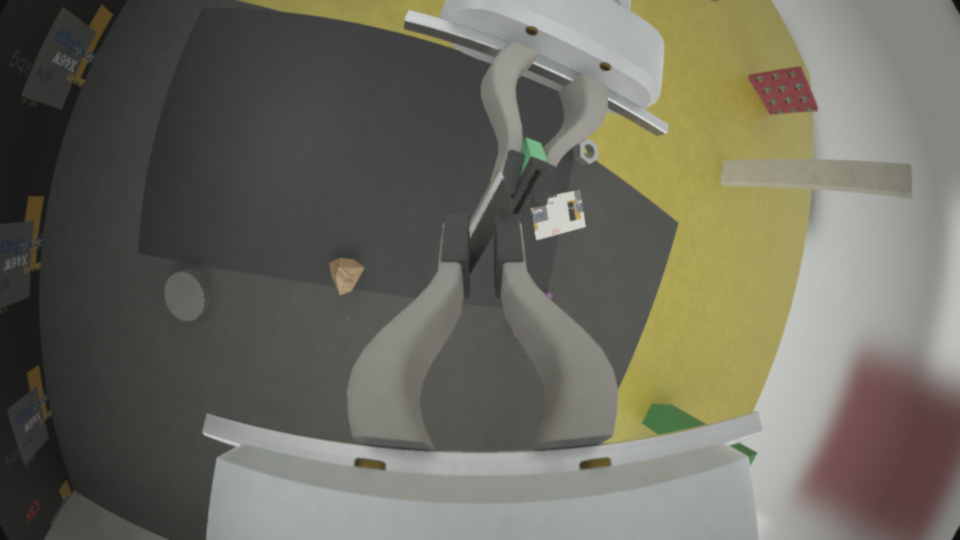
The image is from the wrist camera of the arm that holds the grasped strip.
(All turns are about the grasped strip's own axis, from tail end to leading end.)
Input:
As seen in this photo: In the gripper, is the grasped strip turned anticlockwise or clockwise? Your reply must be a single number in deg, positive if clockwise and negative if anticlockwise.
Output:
27
